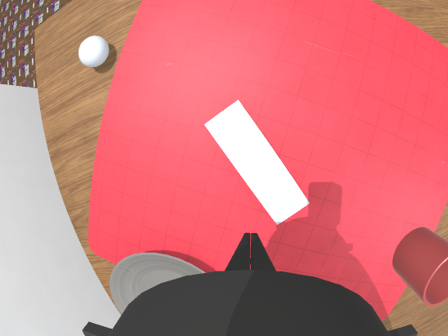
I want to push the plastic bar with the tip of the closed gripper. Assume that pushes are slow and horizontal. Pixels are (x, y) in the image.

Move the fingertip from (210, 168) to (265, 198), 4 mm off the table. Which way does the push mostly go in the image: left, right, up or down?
right

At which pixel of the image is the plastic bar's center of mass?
(258, 163)

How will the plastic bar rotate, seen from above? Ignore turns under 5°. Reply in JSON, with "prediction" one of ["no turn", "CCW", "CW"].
{"prediction": "CCW"}
